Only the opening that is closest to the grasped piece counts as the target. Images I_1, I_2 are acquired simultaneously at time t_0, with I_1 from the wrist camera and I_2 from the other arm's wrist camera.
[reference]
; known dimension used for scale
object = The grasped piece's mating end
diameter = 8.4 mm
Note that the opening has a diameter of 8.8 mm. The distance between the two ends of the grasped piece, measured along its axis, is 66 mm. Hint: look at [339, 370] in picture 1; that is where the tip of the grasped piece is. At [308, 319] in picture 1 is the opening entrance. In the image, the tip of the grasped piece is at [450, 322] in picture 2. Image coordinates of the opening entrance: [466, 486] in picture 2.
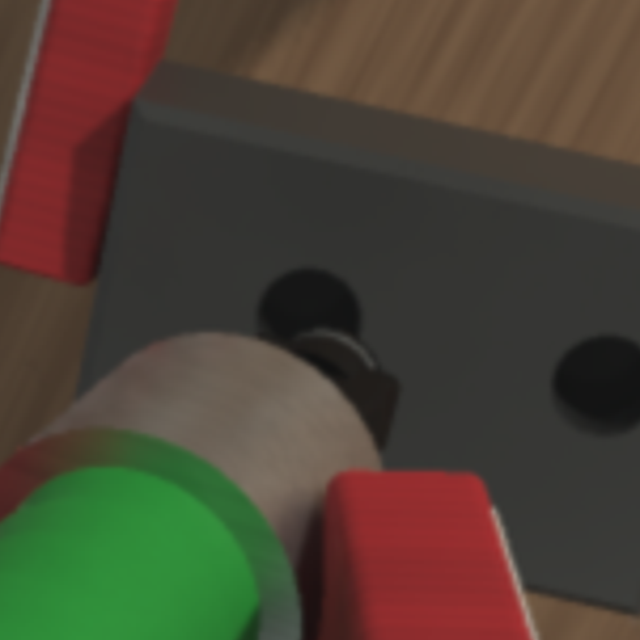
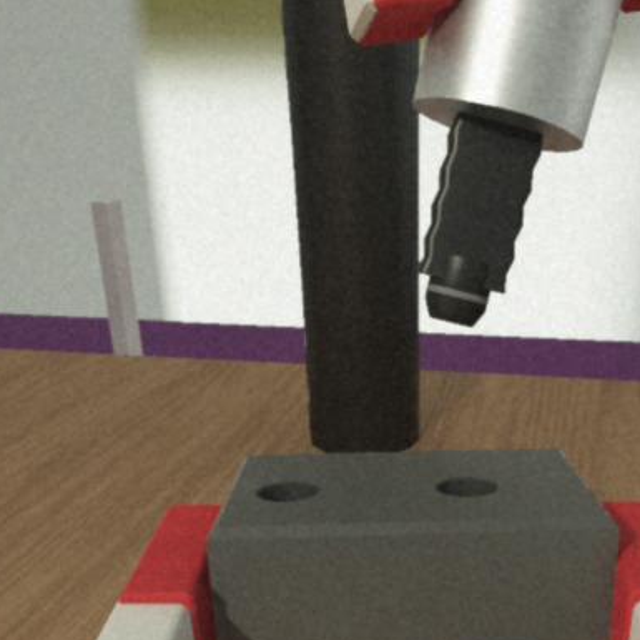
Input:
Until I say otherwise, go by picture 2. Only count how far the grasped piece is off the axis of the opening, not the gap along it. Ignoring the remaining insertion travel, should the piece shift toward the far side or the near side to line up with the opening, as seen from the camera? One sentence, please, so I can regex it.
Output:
It should shift toward the far side.
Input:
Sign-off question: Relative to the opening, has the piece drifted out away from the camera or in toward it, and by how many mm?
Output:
In toward the camera, 4.2 mm
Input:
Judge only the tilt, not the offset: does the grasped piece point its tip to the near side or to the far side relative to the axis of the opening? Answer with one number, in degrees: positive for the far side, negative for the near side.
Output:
-7
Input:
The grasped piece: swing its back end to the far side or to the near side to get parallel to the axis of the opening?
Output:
Near side
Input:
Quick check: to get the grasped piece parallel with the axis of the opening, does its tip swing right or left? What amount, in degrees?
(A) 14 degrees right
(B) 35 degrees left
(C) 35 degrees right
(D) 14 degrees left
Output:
A
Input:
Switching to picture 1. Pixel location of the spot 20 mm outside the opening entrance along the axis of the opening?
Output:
[294, 392]
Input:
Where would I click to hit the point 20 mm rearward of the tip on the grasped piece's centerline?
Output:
[251, 464]
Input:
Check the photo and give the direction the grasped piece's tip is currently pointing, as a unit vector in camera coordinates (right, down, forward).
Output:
[0.38, -0.39, 0.84]
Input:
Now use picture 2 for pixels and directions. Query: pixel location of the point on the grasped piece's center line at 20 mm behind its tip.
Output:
[488, 165]
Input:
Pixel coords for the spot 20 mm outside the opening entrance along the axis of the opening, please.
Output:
[468, 349]
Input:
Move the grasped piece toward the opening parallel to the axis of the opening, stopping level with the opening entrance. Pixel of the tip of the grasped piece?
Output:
[449, 495]
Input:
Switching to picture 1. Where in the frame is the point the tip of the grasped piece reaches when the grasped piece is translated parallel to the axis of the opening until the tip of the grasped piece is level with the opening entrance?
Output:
[350, 284]
